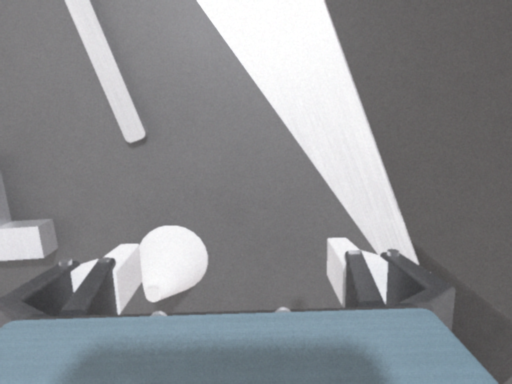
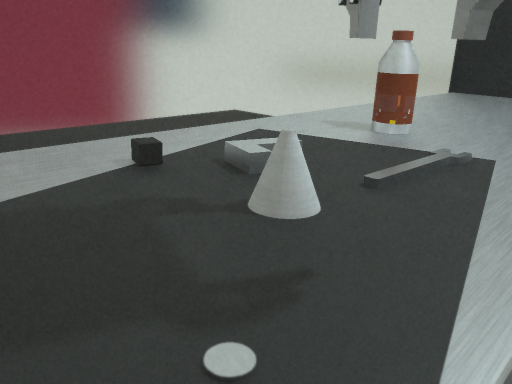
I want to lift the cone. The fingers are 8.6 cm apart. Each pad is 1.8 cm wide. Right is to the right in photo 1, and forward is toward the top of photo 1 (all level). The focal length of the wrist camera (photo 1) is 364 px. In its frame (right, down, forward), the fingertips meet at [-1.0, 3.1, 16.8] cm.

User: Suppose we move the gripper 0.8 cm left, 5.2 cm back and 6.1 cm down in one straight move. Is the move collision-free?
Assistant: Yes.

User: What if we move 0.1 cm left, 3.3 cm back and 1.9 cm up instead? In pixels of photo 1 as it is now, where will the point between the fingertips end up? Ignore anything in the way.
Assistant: [229, 348]

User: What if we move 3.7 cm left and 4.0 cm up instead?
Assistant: [124, 304]

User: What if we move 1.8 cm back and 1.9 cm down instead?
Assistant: [236, 278]

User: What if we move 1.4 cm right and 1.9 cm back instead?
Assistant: [265, 297]

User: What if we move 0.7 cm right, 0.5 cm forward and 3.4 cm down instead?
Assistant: [249, 227]

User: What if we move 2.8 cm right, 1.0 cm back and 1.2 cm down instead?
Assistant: [291, 269]

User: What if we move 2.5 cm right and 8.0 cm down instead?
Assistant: [276, 213]
